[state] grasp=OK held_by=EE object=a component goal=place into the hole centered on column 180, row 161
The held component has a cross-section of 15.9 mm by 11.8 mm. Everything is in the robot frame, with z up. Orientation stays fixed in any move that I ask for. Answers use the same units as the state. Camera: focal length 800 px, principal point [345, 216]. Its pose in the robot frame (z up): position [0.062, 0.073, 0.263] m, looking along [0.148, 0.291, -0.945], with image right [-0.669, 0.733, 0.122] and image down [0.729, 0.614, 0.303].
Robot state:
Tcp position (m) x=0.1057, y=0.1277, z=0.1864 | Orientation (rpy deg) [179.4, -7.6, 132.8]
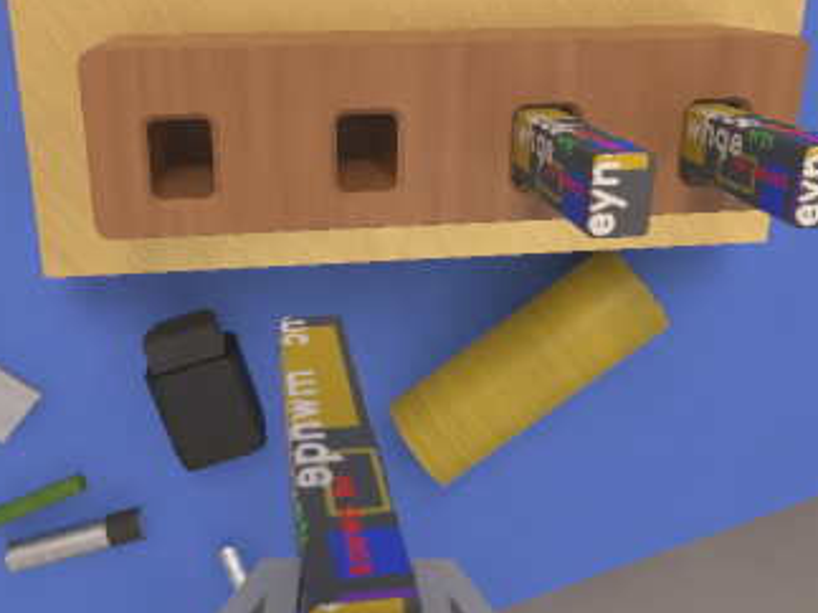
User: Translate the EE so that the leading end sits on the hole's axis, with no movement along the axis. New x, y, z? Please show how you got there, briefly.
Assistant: Now at x=0.1057, y=0.1277, z=0.1864
Move by x=-0.0049, y=-0.0383, z=0.0000
x: 0.1057 - 0.0049 = 0.1008
y: 0.1277 - 0.0383 = 0.0894
z: 0.1864 + 0.0000 = 0.1864
=> x=0.1008, y=0.0894, z=0.1864
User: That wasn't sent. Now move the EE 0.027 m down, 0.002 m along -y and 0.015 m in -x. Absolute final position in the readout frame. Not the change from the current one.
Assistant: x=0.0907, y=0.1257, z=0.1594
